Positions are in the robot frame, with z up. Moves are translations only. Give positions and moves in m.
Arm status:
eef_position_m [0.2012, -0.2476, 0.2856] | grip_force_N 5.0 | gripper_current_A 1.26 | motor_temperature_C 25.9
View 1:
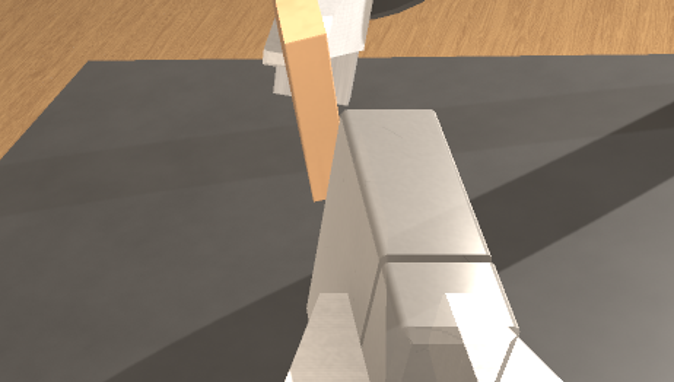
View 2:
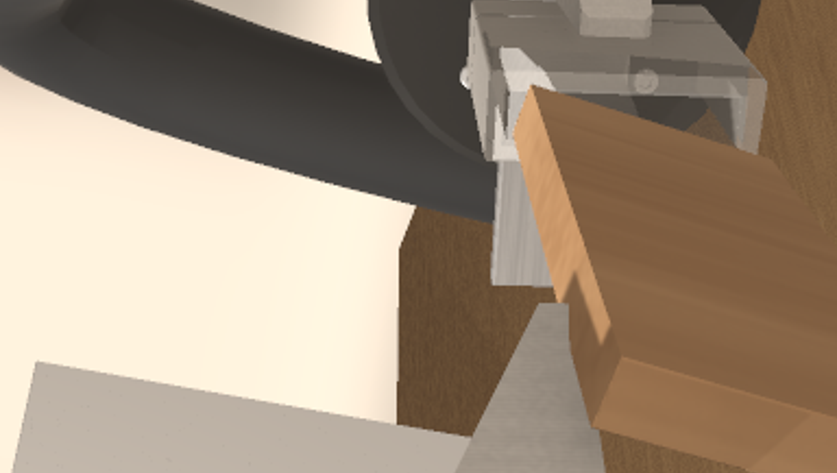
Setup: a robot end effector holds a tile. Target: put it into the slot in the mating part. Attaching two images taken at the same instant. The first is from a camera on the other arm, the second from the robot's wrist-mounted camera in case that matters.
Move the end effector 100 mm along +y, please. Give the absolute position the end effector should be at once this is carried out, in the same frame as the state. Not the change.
[0.2012, -0.1476, 0.2856]

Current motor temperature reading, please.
25.9 C
